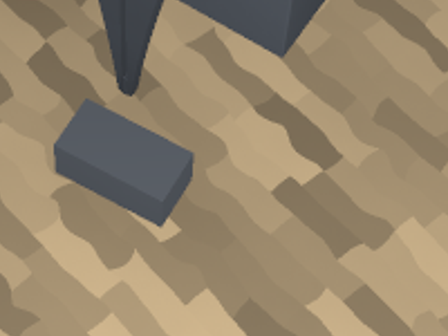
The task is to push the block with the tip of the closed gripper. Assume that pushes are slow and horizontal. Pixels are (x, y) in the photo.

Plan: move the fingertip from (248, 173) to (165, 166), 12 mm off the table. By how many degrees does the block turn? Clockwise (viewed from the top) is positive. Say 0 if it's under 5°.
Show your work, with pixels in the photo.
In the photo, it goes mostly left.
The center of mass is at (123, 162).
The push's line passes through the center of mass.
Pushing left, through the center of mass, slides it with almost no turn.
Answer: 0
